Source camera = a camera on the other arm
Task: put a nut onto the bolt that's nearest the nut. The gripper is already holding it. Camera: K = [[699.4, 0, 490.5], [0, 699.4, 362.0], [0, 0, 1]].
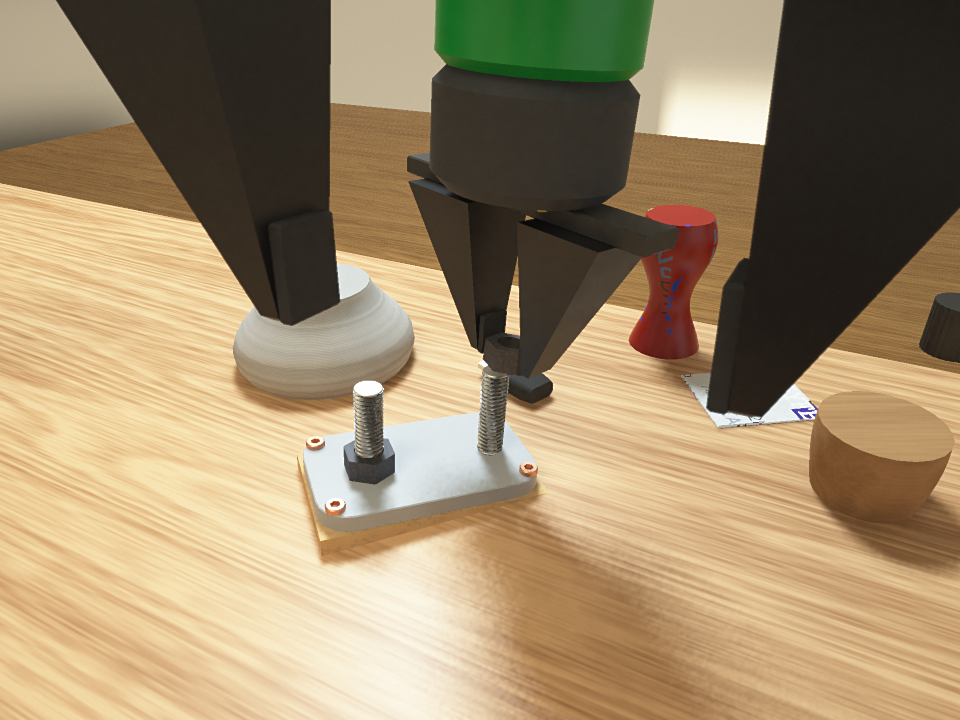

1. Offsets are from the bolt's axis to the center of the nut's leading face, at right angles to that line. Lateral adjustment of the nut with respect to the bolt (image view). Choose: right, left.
Left
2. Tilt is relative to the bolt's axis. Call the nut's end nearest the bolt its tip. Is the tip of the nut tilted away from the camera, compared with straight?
No
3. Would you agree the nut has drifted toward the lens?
Yes
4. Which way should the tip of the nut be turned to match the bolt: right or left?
Right
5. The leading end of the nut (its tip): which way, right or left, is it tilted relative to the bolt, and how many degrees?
Left, 4°
